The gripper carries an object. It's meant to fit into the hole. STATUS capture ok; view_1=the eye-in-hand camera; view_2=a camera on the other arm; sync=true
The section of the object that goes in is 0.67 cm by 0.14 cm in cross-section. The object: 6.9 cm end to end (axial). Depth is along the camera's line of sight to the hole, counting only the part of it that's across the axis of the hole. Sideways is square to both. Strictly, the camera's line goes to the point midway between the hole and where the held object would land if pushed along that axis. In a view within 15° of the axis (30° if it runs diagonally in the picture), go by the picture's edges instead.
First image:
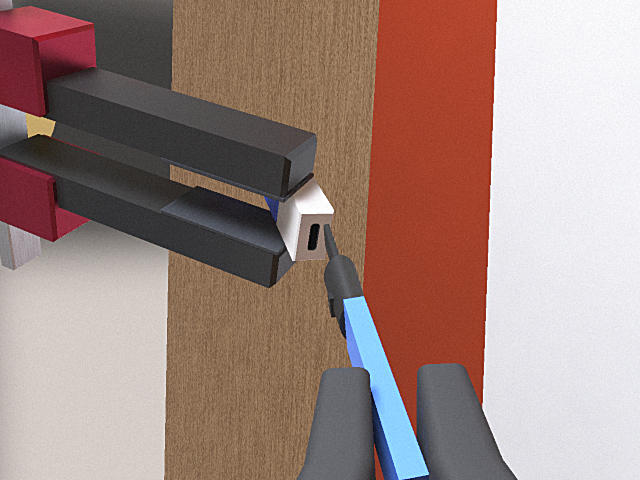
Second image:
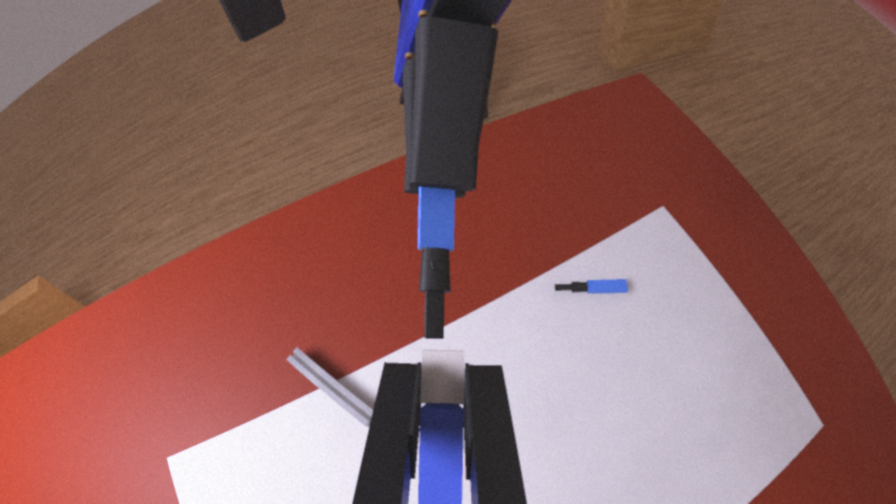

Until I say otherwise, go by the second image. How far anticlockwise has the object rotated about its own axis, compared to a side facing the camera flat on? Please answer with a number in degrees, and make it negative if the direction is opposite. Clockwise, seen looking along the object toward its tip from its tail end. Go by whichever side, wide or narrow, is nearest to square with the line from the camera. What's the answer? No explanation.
+12
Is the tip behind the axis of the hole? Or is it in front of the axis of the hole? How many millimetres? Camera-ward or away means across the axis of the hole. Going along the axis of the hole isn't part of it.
Behind, 1.5 mm
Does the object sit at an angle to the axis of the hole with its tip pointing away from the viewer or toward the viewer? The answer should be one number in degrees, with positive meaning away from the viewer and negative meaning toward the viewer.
+8
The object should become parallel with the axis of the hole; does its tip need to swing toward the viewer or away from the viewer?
Toward
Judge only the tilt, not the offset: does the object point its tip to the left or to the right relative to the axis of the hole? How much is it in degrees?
Right, 1°
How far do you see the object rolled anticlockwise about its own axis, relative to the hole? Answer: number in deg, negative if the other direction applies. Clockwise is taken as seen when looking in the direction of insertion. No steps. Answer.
+13
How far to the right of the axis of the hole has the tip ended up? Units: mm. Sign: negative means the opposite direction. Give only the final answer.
-3.2
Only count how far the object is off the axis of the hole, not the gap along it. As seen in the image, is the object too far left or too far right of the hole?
Too far left
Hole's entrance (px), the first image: [313, 237]
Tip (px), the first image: [327, 235]
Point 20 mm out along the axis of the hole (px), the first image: [340, 288]
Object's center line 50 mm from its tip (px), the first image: [380, 400]
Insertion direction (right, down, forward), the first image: [-0.28, -0.54, 0.79]
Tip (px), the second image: [434, 338]
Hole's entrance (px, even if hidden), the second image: [443, 351]
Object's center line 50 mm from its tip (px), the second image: [436, 197]
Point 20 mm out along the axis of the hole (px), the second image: [444, 293]
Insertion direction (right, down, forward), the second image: [-0.02, 0.93, -0.37]
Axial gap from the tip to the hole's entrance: 4.6 mm
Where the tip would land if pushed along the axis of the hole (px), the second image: [433, 352]
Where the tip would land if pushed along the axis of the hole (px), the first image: [321, 225]
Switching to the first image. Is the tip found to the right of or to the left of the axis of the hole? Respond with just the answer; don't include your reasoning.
Right
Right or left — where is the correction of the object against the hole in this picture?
Left
